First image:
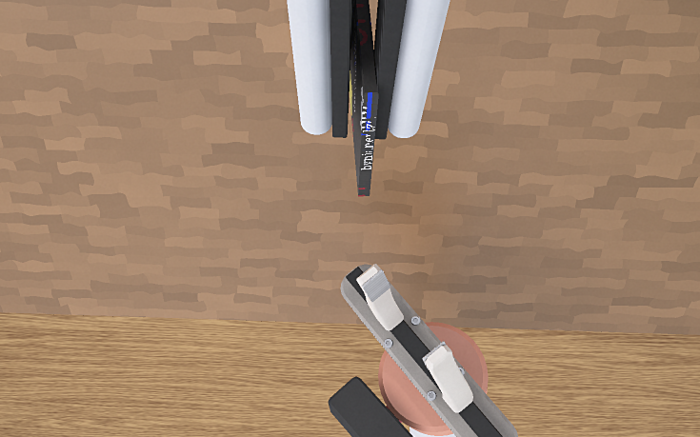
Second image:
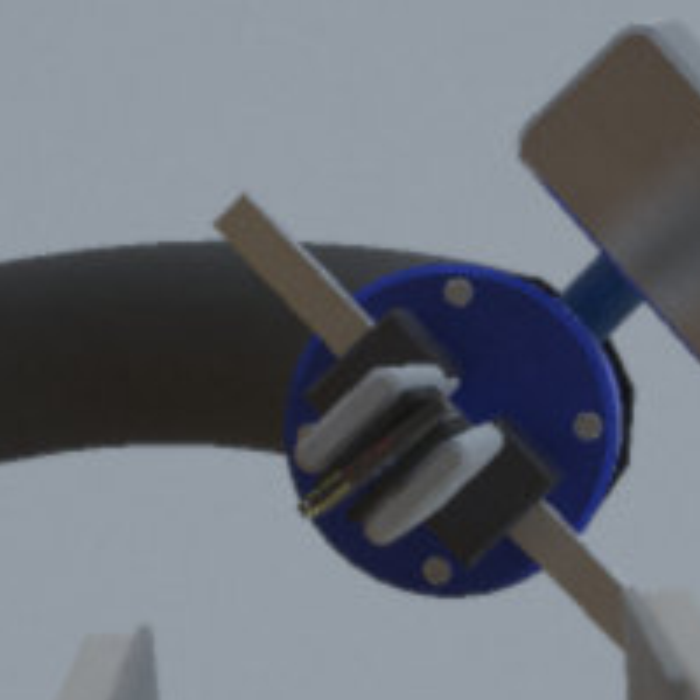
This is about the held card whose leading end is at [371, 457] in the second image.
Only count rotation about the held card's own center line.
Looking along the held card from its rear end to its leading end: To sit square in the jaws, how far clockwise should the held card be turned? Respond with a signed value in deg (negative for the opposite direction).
+6
